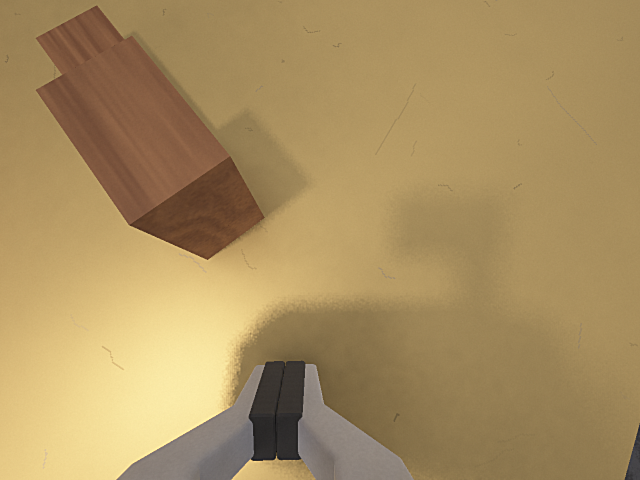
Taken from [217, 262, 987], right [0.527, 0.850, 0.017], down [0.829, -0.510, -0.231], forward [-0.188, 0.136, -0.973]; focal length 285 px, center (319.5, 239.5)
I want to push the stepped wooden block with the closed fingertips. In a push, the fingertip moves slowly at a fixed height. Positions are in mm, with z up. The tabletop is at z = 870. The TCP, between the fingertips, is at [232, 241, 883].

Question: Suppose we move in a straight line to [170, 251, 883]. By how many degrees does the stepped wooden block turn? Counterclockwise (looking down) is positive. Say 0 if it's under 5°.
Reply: 0

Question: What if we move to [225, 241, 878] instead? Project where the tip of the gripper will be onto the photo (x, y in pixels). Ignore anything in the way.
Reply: [278, 358]

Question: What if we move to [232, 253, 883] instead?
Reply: [314, 358]
